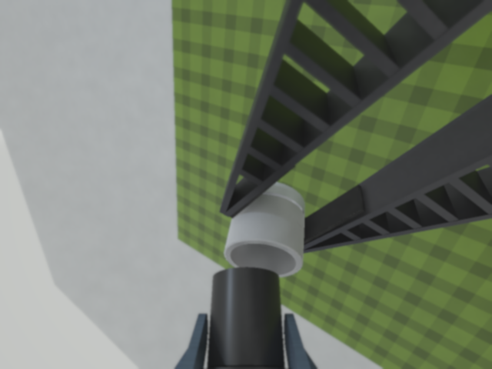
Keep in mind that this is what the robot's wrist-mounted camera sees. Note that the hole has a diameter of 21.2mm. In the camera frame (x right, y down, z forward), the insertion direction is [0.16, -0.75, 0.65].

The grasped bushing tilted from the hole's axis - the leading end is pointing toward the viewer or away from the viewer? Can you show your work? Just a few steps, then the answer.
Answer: If it were straight, the grasped bushing would be seen about 67° from end-on
It's seen about 73° from end-on
Its back end leans 73 - 67 = 6° away from the viewer, so its leading end points toward the viewer
So: toward

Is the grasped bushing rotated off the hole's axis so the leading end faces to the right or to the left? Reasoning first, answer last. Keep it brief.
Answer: Leading end at (245, 278)
20 mm back along its center line: (245, 357)
If it were straight, that would be at (233, 355)
The difference has a component of 13.1 px to the right
At about 4.0 px/mm, that's 13.1 / 4.0 = 3.3 mm
Its back end leans asin(3.3 / 20) = 9° that way, so its leading end points to the left
So: left

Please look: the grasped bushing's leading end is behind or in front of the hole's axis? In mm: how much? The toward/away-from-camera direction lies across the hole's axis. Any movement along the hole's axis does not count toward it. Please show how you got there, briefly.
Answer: Leading end at (245, 278), hole at (262, 260)
Gap along the axis ≈ 8.4 mm
Pushed straight in, it lands at (250, 252)
Its miss has a component of 6.0 px toward the viewer
Scale that way ≈ 1.48 px/mm
Offset = 6.0 / 1.48 = 4.1 mm
So: in front, 4.1 mm

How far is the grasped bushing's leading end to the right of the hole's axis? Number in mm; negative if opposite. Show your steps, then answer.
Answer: Leading end at (245, 278), hole at (262, 260)
Gap along the axis ≈ 8.4 mm
Pushed straight in, it lands at (250, 252)
Its miss has a component of 13.4 px to the left
Scale that way ≈ 3.17 px/mm
Offset = 13.4 / 3.17 = 4.2 mm
So: -4.2
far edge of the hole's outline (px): (260, 274)
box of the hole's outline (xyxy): [230, 243, 296, 275]
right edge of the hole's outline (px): (295, 266)
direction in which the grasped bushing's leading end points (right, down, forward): [0.00, -0.82, 0.57]
